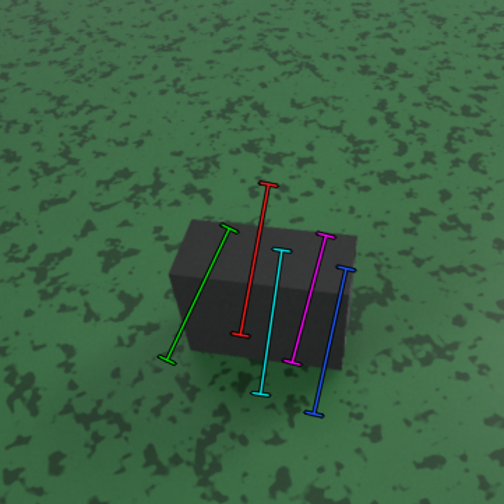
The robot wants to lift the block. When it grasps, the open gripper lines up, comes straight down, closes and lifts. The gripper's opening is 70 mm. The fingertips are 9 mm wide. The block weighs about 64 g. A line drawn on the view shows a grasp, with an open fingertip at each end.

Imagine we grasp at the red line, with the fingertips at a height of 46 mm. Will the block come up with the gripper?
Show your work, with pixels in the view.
Open fingertips: (240, 334) and (268, 184)
Way in: clear.
Between the pads: nothing. They close 3 mm short of it.
Answer: No.
